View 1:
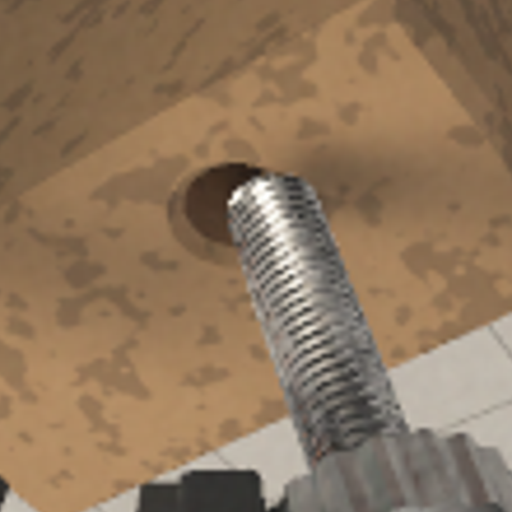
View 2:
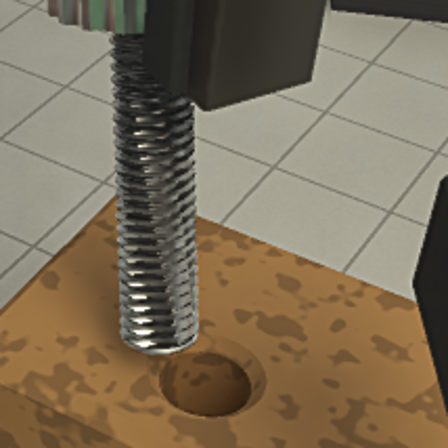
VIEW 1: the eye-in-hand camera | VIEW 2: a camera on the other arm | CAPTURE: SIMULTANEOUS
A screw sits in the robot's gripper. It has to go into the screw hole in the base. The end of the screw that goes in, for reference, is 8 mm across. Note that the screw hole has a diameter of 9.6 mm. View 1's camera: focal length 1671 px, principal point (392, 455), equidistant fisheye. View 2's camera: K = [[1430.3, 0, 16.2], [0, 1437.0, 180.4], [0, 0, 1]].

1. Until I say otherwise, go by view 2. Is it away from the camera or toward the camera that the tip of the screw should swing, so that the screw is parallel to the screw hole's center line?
away
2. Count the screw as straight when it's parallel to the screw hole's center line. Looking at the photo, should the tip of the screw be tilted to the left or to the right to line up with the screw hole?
To the left.
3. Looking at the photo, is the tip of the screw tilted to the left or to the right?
To the right.
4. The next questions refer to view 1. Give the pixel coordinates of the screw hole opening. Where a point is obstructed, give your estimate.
(237, 215)
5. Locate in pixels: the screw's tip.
(271, 207)
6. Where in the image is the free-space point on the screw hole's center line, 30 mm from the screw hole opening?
(221, 479)
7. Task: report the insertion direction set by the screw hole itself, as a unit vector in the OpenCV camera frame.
[-0.03, -0.75, 0.66]
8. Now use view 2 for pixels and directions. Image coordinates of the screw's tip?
(159, 337)
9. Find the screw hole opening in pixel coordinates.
(206, 374)
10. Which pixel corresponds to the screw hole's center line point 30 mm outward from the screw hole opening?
(242, 130)
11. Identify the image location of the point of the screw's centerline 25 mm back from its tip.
(153, 104)
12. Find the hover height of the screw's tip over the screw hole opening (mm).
3.8 mm
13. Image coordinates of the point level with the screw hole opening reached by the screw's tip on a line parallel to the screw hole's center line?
(156, 364)
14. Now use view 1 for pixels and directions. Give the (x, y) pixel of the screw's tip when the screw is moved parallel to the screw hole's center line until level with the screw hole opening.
(272, 178)
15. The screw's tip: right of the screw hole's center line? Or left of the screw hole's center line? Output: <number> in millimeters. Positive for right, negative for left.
+2.8
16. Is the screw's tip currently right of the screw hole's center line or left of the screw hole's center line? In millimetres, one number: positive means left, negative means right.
-2.8
